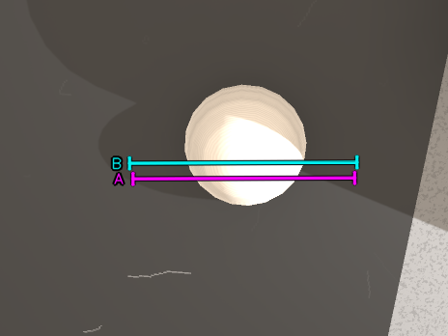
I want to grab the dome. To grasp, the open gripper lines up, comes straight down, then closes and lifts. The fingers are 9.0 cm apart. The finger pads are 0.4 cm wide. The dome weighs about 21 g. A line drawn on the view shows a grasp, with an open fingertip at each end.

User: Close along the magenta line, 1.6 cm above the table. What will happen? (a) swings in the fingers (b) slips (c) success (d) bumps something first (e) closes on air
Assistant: b
